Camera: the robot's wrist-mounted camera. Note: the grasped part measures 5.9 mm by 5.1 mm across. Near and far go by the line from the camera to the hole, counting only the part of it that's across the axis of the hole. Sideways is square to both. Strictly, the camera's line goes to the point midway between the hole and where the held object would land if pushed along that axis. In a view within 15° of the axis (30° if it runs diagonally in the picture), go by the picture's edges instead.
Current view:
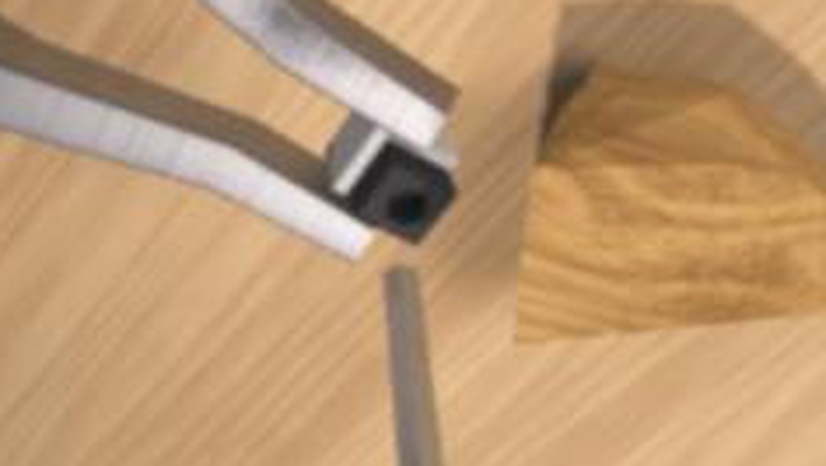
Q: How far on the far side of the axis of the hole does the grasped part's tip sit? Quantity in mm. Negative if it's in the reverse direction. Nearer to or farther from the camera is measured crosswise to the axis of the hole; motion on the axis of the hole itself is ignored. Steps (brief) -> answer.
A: Tip at [401, 278], hole at [406, 207]
Gap along the axis ≈ 15.1 mm
Pushed straight in, it lands at [384, 223]
Its miss has a component of 8.5 px away from the camera
Scale that way ≈ 5.45 px/mm
Offset = 8.5 / 5.45 = 1.6 mm
Final answer: 1.6
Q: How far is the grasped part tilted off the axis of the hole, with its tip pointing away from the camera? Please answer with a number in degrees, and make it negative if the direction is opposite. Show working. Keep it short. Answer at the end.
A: Tip at [401, 278]
30 mm back along its center line: [414, 399]
If it were straight, that would be at [443, 414]
The difference has a component of 21.4 px towards the camera
At about 6.08 px/mm, that's 21.4 / 6.08 = 3.5 mm
Its tail end leans asin(3.5 / 30) = 7° that way, so its tip points away from the camera
Final answer: 7
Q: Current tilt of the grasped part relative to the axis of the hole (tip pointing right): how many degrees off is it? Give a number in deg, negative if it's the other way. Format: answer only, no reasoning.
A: 5
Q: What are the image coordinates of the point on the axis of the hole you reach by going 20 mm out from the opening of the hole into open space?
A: [431, 281]
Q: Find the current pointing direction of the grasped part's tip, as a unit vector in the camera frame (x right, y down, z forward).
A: [0.13, -0.49, 0.86]
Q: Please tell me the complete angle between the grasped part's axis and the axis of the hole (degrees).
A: 9
